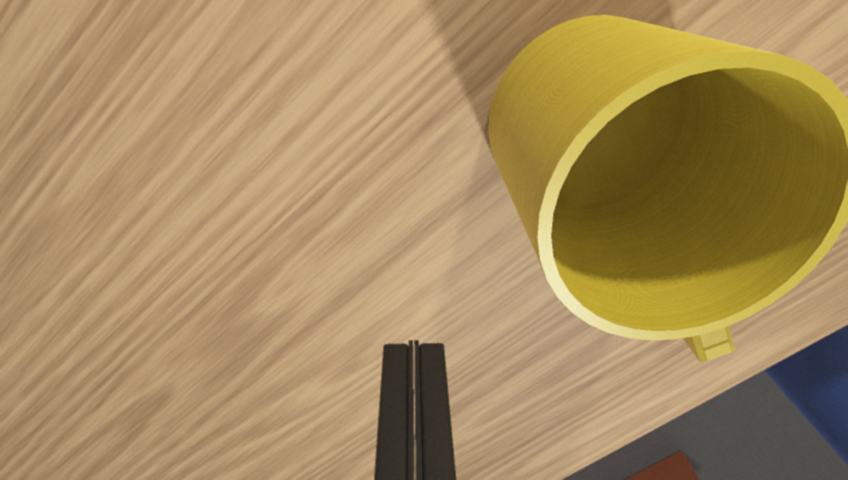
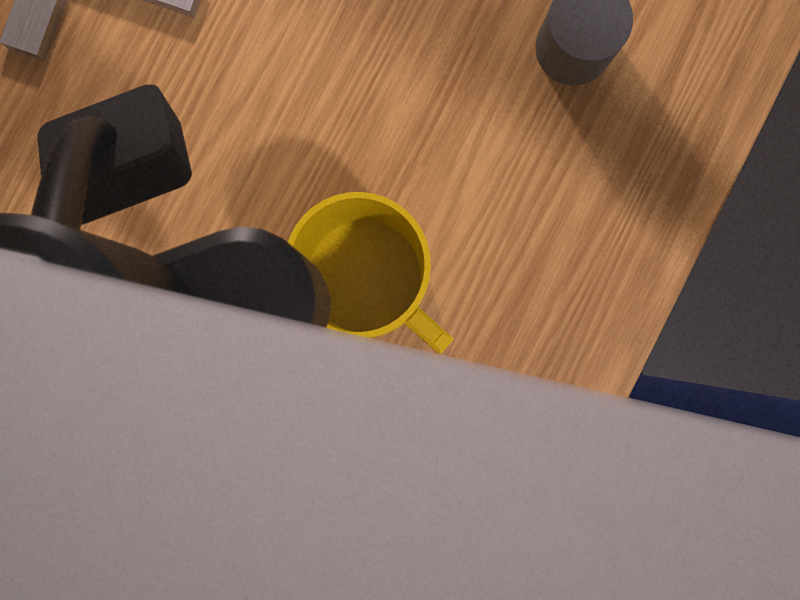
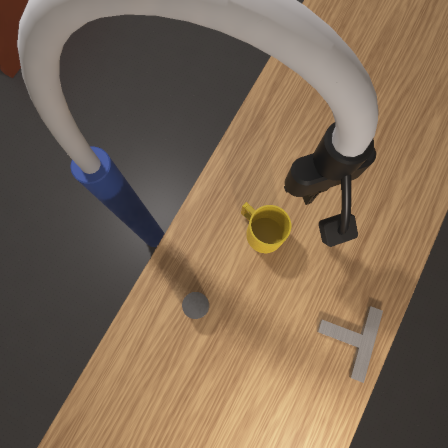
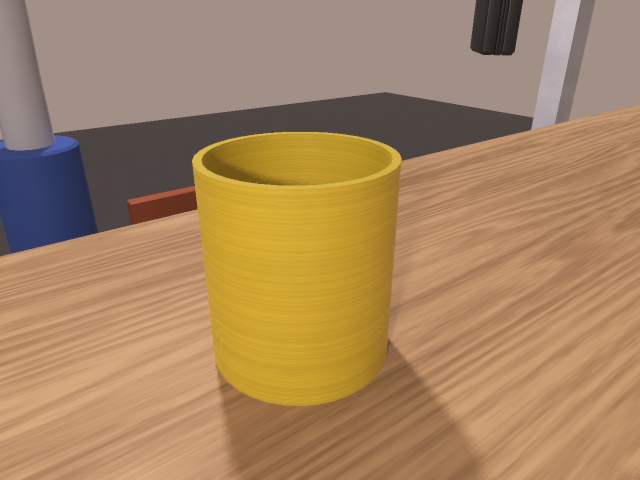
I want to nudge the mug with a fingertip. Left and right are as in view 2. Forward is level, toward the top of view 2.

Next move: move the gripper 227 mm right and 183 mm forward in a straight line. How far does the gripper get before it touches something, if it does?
All the way
